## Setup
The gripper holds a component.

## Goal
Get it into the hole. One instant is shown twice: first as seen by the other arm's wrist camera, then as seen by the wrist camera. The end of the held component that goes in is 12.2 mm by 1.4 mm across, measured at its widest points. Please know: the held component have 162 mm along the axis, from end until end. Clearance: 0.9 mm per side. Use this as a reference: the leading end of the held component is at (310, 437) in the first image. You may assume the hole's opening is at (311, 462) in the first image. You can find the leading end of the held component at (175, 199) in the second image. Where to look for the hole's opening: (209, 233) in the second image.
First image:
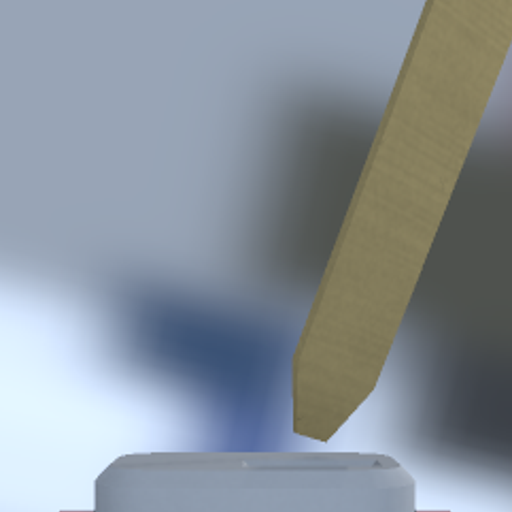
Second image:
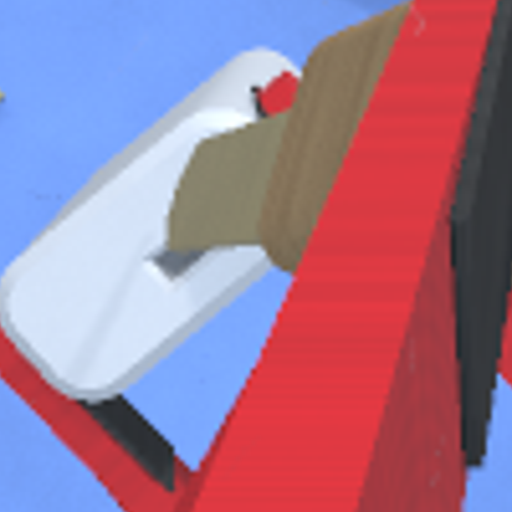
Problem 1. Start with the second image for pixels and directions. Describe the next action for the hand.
Swing the component's rear end 16.6° to the left and 11.7° toward the bottom of the picture, pivoting on its tip. Turn it 32.3° clockwise, as seen from its rear end. Shift the component 3.4 mm to the right and 4.4 mm toward the bottom of the picture. Then slide it straight in.
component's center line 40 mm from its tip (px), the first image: (437, 107)
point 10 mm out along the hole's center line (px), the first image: (312, 375)
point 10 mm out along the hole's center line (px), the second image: (200, 251)
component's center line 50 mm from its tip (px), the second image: (275, 176)
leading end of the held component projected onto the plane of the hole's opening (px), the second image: (178, 195)
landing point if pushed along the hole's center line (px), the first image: (309, 456)
